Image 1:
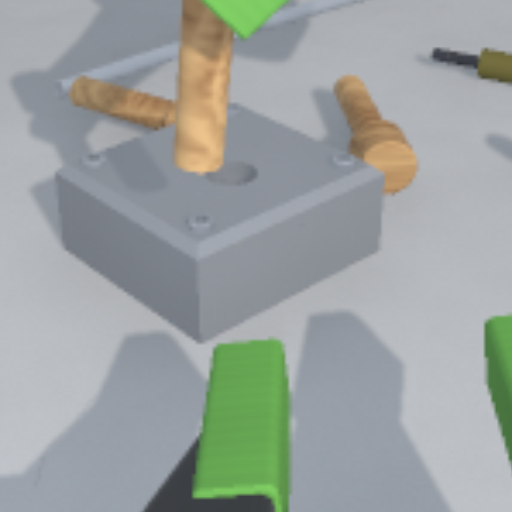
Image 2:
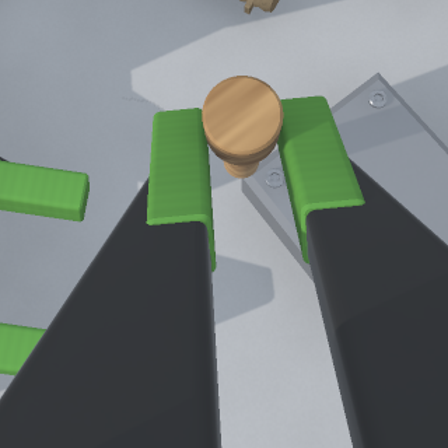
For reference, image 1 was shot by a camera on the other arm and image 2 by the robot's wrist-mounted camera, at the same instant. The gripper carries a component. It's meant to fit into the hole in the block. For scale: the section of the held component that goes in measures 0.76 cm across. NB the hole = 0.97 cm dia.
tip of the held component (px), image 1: (198, 161)
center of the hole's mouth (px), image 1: (230, 173)
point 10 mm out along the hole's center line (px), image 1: (230, 122)
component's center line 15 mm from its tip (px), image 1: (204, 68)
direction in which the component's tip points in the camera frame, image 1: [-0.11, 0.83, 0.55]
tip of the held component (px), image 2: (241, 160)
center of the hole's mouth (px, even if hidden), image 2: (357, 204)
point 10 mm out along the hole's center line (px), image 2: (364, 195)
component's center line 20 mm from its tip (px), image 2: (241, 143)
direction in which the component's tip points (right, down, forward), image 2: [0.05, 0.27, 0.96]
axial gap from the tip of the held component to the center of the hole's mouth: 16 mm
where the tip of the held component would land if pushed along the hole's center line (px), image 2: (241, 177)
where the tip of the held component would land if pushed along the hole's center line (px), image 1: (201, 250)
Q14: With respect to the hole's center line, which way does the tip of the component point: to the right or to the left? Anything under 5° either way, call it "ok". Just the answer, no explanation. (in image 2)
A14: ok
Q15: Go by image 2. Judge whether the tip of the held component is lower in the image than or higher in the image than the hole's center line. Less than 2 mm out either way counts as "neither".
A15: higher
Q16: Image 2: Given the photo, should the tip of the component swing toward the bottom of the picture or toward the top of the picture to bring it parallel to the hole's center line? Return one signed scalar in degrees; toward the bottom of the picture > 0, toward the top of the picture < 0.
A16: +5
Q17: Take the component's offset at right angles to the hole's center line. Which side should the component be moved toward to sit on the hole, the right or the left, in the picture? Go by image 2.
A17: right
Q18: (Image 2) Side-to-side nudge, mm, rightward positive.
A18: 26 mm
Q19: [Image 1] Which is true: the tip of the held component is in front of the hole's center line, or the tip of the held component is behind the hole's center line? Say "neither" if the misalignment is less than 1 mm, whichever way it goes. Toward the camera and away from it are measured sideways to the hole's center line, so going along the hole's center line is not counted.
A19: in front
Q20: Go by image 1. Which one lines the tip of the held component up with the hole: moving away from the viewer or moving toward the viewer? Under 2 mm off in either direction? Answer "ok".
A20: away
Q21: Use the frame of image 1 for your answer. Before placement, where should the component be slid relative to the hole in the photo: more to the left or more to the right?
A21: It should be slid more to the right.
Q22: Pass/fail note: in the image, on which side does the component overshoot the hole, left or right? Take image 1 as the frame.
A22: Left
